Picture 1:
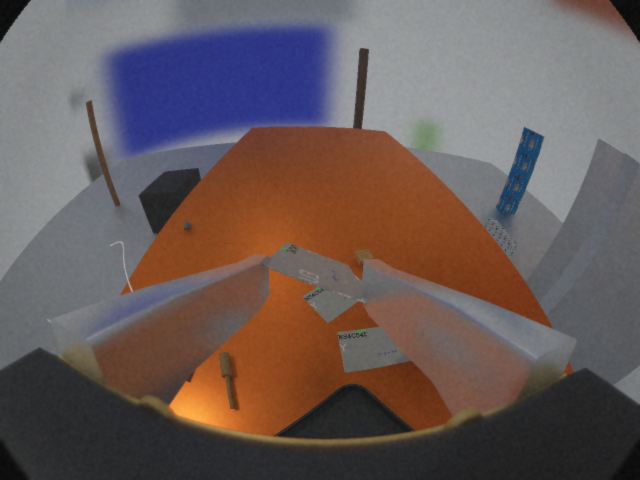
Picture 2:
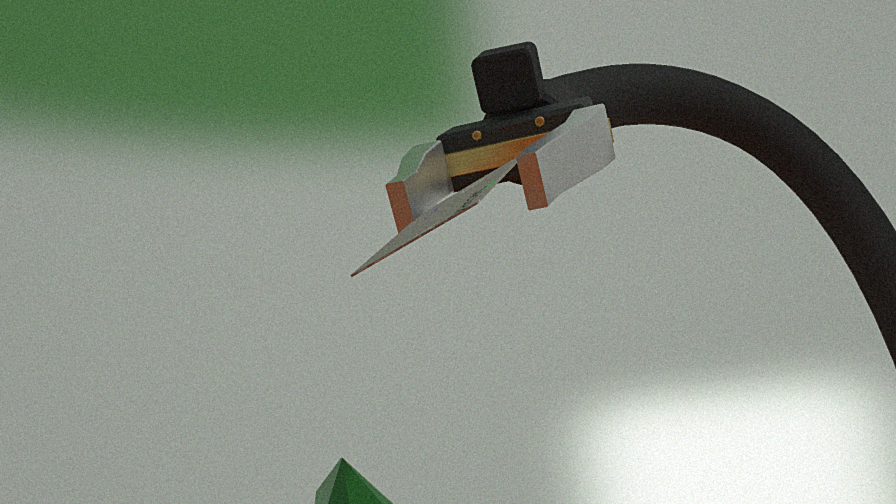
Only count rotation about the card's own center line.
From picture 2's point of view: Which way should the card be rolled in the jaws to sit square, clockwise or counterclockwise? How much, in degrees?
18° clockwise
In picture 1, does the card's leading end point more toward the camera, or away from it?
Away
